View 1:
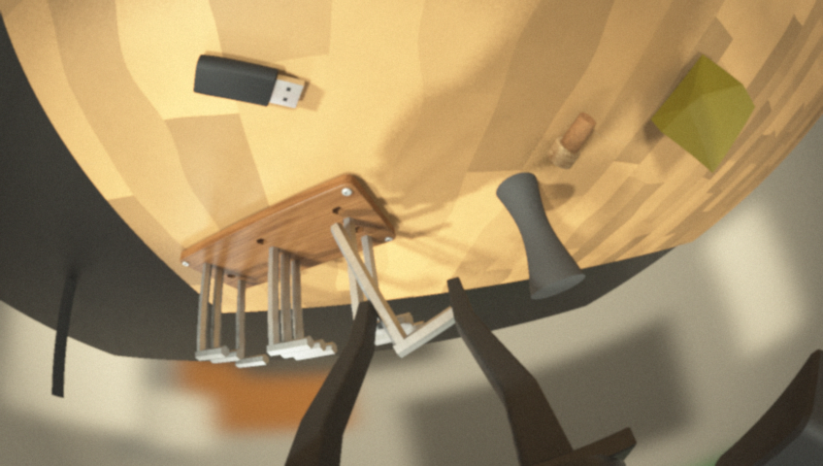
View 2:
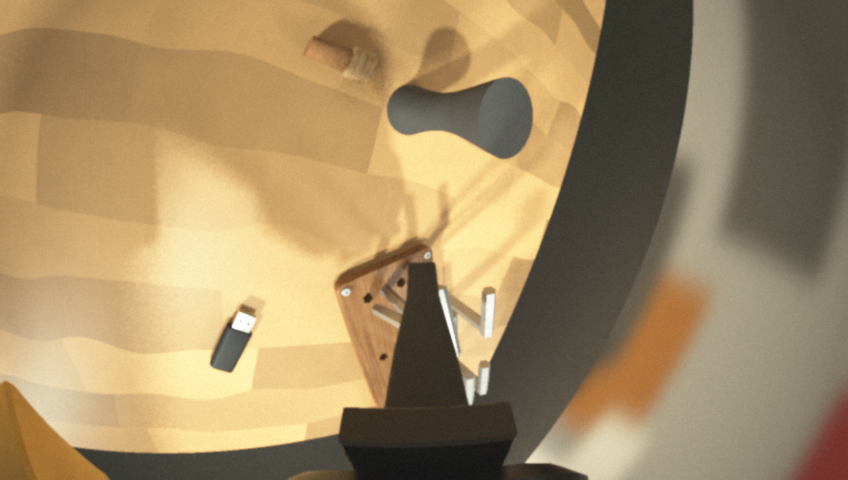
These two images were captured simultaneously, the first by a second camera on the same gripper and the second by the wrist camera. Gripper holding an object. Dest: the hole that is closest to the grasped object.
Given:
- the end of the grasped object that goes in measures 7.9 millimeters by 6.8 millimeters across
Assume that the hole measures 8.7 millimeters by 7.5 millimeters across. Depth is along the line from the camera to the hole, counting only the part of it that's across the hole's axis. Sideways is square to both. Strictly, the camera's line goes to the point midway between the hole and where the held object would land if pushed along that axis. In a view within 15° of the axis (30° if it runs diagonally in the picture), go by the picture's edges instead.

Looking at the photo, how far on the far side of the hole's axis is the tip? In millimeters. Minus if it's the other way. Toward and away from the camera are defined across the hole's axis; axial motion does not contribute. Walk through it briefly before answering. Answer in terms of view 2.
View 2: tip at [376, 308], hole at [368, 298]
View 1: tip at [335, 226], hole at [338, 210]
Let g be the gap along the axis, d the offset away from view 2's camera, and s the offset to the right in view 2
s ≈ -0.8 mm
In view 2 it looks 8.8 mm out along the axis: 0.67 g + 0.75 d = 8.8
In view 1 it looks -2.2 mm across the axis (right is positive): -0.65 d + 0.76 s = -2.2
Solving: g = 10.4 mm, d = 2.4 mm
Final answer: 2.4
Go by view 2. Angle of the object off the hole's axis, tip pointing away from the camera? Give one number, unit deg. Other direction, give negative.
19
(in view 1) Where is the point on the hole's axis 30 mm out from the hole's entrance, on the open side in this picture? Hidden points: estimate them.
[342, 254]
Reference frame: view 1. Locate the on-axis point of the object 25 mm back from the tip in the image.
[353, 258]
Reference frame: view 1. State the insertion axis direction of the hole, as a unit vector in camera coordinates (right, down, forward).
[-0.18, -0.85, 0.49]
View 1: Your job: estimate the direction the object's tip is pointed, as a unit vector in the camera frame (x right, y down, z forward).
[-0.51, -0.70, 0.50]
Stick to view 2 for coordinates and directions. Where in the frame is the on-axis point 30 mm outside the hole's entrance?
[390, 322]
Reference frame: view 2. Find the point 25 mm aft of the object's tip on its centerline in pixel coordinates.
[393, 317]
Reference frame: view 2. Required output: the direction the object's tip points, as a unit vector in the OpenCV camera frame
[-0.53, -0.02, 0.85]
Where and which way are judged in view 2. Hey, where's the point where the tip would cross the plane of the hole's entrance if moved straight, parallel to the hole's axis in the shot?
[369, 300]
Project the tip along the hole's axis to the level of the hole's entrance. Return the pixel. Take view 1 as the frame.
[335, 212]
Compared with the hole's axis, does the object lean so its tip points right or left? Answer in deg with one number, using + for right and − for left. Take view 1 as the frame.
-19
